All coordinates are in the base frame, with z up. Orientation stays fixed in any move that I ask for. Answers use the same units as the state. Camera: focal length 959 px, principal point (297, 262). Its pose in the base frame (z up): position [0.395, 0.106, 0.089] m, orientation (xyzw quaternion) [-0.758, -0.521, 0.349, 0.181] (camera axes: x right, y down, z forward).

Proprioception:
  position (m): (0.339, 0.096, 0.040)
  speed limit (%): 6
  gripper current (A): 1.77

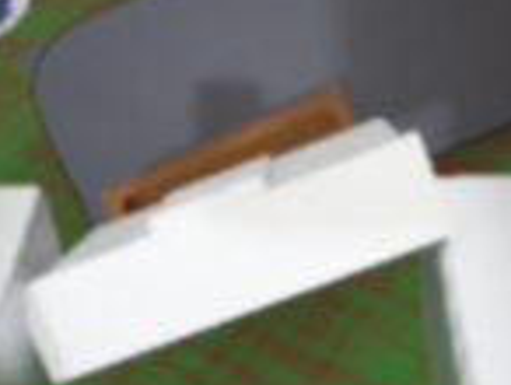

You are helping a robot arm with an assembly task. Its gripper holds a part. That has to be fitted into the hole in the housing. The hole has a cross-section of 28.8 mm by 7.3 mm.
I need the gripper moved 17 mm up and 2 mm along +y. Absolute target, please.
(0.339, 0.098, 0.057)
